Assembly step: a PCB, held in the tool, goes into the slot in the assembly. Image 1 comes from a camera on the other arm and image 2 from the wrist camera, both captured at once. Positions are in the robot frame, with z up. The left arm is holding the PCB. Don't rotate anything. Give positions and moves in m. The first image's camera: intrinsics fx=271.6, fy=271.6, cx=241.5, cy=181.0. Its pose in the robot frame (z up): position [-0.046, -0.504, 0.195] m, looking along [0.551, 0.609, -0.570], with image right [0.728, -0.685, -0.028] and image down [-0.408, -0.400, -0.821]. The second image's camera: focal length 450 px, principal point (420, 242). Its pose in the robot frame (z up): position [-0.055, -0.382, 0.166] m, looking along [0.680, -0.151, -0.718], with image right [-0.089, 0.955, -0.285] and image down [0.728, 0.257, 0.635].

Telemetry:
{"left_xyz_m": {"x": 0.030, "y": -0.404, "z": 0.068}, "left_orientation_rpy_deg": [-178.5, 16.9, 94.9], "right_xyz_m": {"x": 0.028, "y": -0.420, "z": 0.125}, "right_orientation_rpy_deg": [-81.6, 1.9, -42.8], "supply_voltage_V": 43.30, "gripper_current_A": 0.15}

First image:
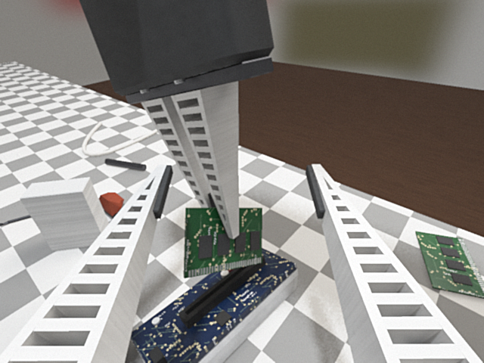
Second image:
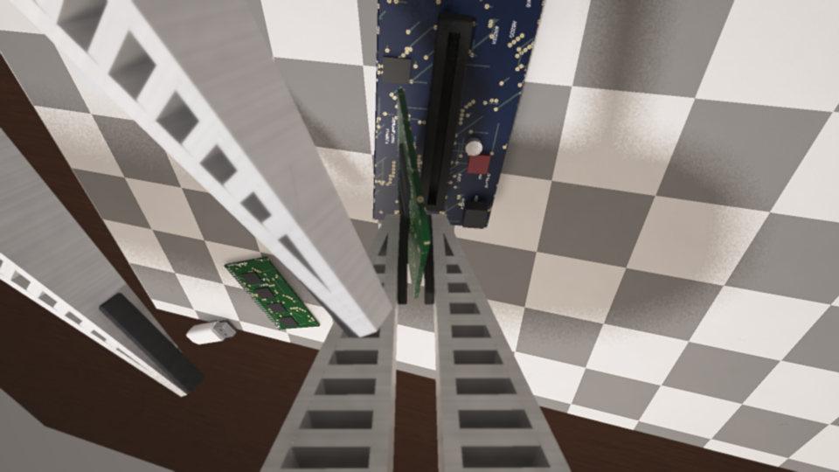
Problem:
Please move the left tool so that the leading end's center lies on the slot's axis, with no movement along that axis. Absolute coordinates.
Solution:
{"x": 0.032, "y": -0.391, "z": 0.064}
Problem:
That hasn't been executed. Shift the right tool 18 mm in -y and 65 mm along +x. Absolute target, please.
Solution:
{"x": 0.093, "y": -0.438, "z": 0.125}
